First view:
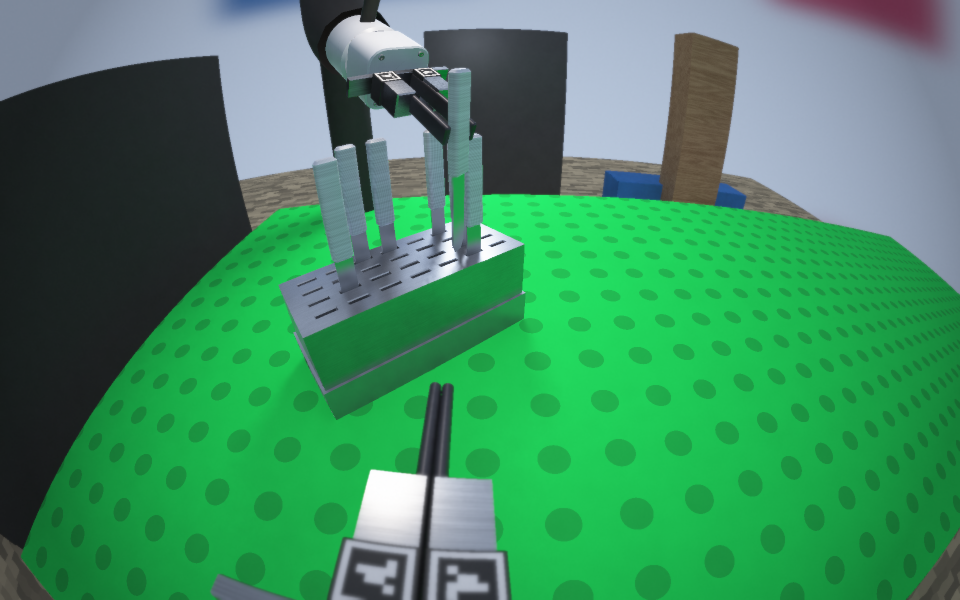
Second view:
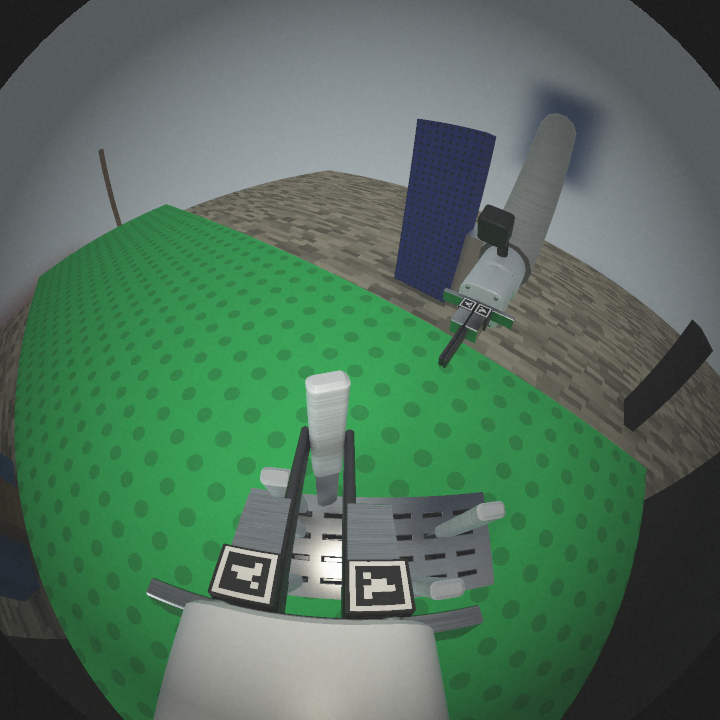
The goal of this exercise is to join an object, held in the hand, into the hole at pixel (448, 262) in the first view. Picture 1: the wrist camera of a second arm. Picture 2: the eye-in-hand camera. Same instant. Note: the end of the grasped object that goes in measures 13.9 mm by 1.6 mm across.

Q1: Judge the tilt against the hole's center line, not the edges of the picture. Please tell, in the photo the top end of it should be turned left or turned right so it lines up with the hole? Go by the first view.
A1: left
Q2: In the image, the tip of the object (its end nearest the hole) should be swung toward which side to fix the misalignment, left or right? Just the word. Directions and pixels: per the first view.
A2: right
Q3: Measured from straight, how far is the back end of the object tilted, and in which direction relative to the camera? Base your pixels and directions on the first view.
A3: 7°, toward the camera
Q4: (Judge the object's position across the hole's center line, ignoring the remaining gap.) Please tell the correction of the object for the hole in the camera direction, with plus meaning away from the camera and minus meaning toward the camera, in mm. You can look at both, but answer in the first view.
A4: +2.1 mm
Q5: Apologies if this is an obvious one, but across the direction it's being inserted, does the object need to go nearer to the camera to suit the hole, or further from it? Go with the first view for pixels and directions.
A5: further
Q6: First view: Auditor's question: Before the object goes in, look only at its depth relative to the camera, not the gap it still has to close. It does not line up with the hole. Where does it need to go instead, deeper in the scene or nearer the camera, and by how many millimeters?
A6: Deeper in the scene, 2.1 mm
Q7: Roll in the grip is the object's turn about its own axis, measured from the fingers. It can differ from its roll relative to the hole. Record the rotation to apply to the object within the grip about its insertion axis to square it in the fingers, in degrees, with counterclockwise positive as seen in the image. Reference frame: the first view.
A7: -20°
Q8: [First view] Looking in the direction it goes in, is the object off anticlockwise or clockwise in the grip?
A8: anticlockwise
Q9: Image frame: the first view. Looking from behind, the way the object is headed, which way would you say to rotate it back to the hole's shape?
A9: Clockwise.
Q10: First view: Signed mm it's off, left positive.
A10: -7.9 mm
